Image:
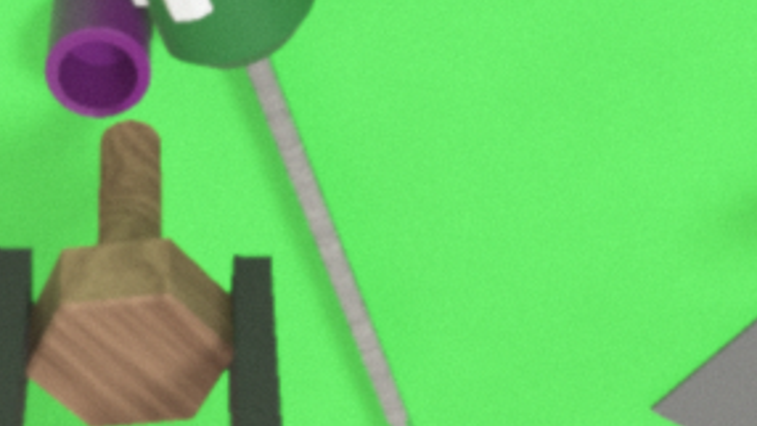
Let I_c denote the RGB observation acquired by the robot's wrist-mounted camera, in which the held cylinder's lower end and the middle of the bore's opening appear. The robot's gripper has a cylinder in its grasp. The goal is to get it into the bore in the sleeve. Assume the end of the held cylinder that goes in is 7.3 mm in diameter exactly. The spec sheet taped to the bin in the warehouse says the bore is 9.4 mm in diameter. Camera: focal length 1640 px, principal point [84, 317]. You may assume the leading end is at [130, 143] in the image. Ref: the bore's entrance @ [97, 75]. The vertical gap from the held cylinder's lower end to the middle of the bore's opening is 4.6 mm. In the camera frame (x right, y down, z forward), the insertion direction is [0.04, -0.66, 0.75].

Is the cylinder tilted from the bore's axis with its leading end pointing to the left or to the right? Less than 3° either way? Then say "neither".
neither
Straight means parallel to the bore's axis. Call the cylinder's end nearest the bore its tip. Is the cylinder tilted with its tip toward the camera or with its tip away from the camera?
It's tilted 4.2° with its tip toward the camera.
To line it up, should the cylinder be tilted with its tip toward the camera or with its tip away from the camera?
Tilt it 4.2° with its tip away from the camera.
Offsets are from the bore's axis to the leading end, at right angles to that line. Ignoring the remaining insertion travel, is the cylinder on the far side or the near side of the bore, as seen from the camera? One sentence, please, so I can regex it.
It is on the far side.
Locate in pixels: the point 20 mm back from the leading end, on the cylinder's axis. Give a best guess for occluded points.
[130, 261]
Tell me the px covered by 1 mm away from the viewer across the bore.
7.2
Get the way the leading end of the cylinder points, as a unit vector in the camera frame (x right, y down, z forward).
[0.02, -0.72, 0.70]
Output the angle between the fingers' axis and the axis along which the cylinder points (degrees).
4.4
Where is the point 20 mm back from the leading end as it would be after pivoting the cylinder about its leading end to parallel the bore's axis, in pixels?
[126, 251]
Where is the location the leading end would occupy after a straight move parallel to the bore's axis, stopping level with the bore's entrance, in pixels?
[131, 121]
